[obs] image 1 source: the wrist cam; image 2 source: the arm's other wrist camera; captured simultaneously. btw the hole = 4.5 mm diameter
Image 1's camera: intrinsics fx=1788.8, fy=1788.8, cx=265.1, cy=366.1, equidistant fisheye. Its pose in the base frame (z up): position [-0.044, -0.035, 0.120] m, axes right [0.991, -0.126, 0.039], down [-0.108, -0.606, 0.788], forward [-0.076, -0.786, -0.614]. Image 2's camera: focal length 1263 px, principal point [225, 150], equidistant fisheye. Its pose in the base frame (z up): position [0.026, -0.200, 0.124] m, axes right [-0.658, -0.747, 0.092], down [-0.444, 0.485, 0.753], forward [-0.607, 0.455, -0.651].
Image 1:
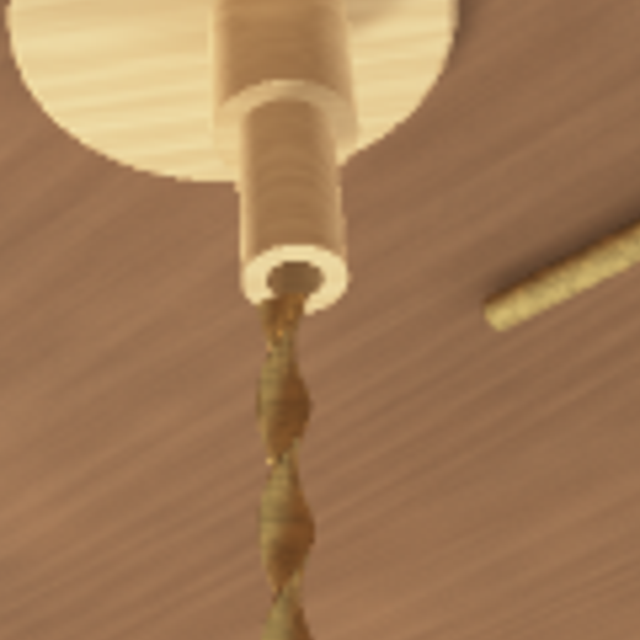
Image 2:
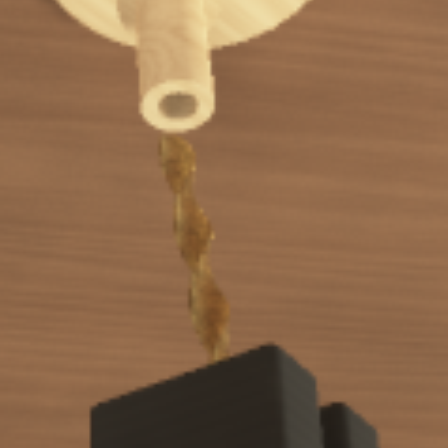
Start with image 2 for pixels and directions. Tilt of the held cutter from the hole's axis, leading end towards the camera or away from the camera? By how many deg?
away, 1°
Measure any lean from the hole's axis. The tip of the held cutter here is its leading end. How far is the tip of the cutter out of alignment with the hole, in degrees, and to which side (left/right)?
5 degrees, left
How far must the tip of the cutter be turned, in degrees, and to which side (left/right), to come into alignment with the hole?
5 degrees, right
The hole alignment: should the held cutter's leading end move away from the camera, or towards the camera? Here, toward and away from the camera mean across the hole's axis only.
towards
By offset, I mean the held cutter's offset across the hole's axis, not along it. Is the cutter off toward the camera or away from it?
away
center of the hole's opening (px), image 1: [295, 280]
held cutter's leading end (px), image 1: [282, 301]
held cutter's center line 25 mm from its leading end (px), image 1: [288, 612]
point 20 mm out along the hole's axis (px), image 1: [309, 502]
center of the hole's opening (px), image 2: [178, 106]
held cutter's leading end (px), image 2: [174, 141]
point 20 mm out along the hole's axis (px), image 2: [192, 257]
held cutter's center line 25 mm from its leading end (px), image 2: [215, 335]
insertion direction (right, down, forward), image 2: [-0.09, -0.75, 0.65]
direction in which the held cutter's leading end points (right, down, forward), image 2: [-0.18, -0.73, 0.66]
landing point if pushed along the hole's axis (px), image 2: [172, 118]
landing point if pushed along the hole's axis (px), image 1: [280, 267]
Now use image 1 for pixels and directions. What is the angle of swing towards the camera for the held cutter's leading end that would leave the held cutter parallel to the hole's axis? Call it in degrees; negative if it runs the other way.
-5
